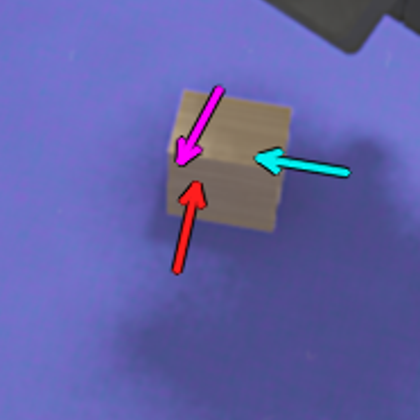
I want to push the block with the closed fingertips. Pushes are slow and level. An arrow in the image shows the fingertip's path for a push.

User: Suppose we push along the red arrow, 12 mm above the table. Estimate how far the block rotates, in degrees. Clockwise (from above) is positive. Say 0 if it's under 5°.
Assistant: 30

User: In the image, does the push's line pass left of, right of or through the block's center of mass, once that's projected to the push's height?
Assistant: Left of it

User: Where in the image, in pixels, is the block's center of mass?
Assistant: (228, 161)

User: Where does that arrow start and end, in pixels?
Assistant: From (176, 270) to (196, 185)
